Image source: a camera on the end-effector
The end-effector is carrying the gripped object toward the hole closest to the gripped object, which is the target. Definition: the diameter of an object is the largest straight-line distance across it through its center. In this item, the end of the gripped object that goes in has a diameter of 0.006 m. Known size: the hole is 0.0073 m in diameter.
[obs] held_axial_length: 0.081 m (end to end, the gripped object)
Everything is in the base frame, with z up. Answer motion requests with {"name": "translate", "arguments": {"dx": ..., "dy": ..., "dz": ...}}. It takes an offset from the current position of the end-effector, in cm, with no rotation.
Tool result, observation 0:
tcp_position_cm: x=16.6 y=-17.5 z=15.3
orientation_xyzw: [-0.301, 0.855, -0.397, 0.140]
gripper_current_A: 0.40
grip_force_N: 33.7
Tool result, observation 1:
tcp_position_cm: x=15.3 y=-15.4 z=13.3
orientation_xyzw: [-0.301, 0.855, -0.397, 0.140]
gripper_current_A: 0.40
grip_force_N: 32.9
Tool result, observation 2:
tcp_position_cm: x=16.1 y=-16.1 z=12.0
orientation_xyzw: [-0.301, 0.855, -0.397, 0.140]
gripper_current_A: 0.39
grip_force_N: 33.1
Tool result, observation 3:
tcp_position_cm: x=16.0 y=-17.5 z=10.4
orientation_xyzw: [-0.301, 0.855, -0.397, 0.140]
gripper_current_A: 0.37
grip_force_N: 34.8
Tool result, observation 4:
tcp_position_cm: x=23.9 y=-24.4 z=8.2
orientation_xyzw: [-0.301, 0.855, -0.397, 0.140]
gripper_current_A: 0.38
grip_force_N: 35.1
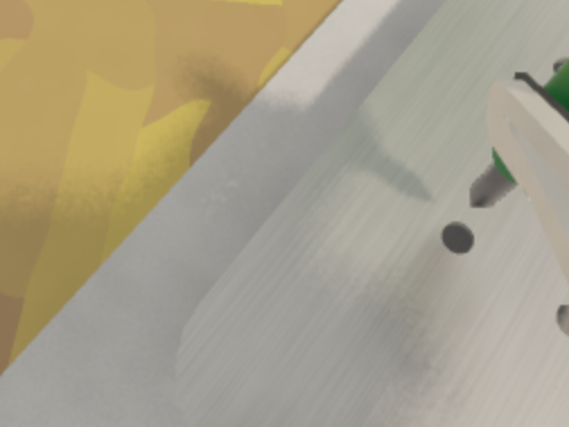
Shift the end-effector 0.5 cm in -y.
{"name": "translate", "arguments": {"dx": 0.0, "dy": -0.5, "dz": 0.0}}
